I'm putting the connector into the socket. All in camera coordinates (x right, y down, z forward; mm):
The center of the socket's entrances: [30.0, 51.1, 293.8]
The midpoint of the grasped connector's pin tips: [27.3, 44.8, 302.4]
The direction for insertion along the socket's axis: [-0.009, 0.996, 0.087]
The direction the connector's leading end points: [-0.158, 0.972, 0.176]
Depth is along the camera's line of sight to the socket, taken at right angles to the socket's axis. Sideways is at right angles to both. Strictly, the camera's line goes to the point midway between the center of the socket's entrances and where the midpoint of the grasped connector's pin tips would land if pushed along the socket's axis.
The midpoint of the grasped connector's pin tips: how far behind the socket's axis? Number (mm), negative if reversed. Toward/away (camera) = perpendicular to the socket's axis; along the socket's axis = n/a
9

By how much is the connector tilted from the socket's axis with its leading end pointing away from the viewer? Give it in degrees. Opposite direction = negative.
4.4

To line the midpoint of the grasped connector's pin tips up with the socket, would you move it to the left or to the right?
right

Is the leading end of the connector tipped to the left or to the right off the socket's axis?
left
